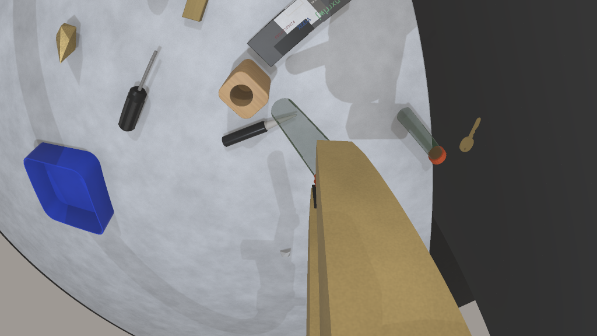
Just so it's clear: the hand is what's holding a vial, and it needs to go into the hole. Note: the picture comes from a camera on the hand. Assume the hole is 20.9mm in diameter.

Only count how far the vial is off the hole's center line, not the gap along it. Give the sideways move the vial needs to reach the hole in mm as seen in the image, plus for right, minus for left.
-36.1 mm

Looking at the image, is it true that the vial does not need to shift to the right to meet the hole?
Yes

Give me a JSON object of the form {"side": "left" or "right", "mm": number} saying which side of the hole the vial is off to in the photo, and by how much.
{"side": "right", "mm": 36.1}

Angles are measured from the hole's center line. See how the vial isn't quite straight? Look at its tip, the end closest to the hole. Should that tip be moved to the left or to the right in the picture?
Right

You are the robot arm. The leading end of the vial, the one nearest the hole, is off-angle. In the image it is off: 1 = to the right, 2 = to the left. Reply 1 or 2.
2
